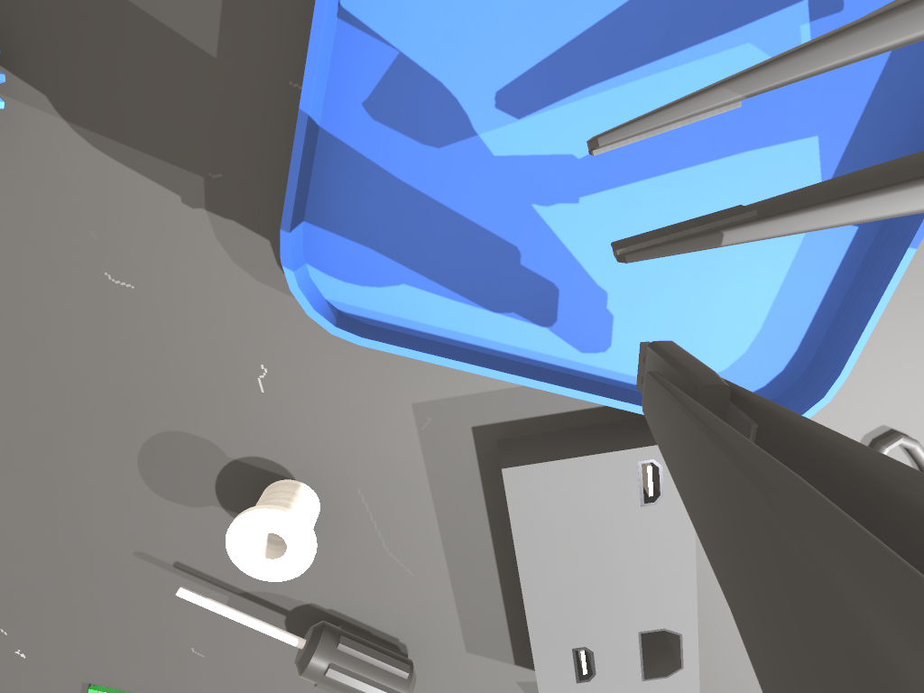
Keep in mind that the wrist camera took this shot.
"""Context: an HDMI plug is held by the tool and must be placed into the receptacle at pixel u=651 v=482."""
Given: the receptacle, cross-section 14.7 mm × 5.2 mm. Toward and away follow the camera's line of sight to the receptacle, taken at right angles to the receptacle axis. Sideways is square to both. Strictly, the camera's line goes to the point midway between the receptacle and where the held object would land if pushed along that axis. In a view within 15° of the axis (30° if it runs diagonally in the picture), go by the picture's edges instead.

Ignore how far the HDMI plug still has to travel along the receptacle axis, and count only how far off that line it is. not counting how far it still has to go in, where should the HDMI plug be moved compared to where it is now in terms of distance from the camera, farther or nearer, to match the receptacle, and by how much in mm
farther, 35.3 mm

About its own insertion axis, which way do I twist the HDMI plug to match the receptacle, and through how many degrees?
Counterclockwise, through 8 degrees.
